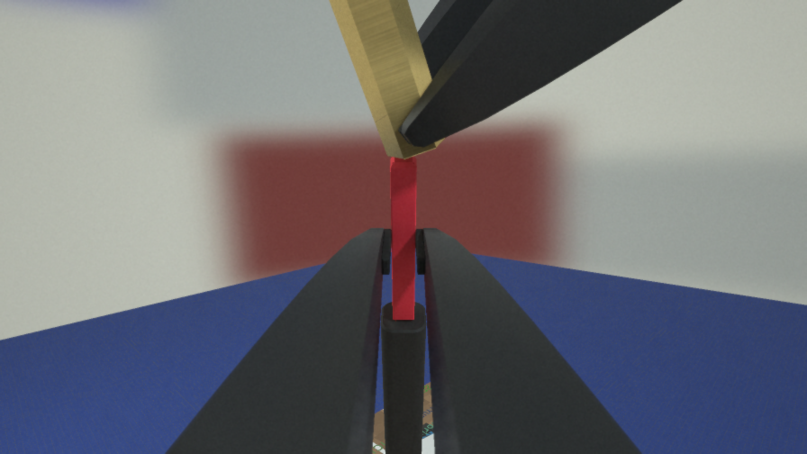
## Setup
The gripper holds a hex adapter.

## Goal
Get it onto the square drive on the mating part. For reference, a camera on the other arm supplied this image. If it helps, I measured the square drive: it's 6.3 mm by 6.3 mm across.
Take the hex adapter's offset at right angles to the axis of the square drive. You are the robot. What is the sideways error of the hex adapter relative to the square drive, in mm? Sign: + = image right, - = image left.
+3 mm
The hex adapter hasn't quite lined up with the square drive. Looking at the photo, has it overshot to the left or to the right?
It has overshot to the right.
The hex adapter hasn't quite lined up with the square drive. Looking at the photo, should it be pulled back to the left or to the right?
It should be pulled back to the left.
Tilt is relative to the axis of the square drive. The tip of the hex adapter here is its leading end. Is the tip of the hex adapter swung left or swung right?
It's swung right.
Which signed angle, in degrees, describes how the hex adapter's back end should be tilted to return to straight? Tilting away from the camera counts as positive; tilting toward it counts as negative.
-4.1°
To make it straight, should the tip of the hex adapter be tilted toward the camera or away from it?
The tip should be tilted 4.1° away from the camera.
